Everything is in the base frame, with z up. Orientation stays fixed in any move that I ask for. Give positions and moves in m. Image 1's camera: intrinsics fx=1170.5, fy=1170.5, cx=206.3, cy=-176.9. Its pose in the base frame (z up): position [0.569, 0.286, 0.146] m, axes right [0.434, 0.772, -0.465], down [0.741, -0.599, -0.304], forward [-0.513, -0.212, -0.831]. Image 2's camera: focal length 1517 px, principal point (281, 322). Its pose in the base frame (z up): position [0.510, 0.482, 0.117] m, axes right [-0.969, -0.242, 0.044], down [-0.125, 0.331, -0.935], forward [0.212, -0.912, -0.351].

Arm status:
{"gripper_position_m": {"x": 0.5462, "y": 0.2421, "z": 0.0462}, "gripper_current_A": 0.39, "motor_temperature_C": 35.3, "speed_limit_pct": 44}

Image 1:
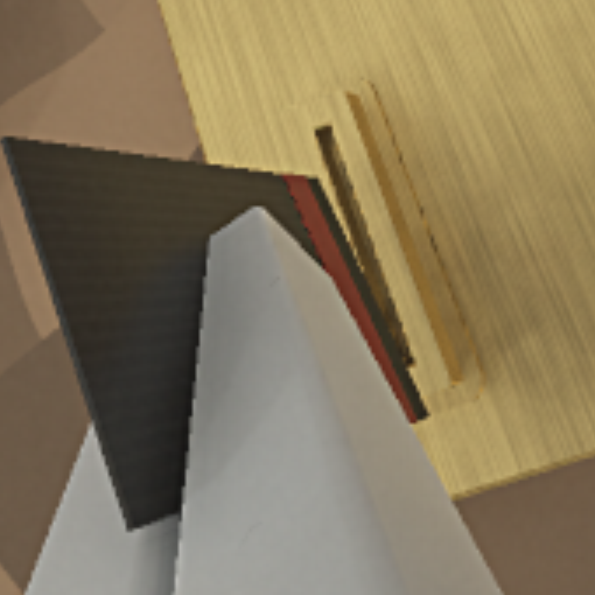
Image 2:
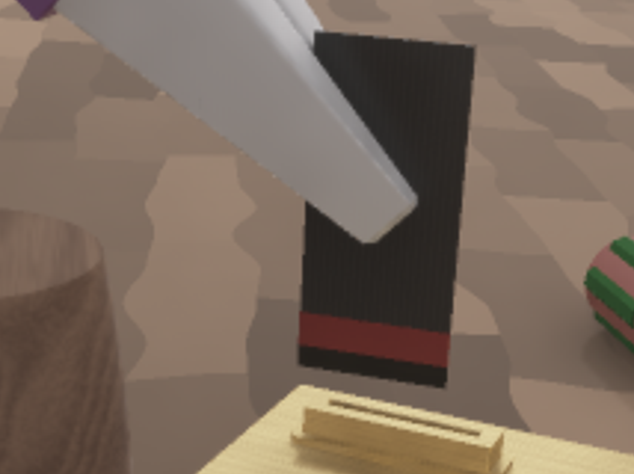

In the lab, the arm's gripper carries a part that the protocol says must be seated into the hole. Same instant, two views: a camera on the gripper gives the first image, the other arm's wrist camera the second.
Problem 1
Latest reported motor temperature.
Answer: 35.3 C
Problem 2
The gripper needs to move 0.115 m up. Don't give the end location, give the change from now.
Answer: {"x": 0.0000, "y": 0.0000, "z": 0.1150}
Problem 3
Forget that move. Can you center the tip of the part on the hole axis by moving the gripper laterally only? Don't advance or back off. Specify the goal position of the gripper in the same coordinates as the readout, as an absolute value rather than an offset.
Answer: {"x": 0.5400, "y": 0.2419, "z": 0.0462}
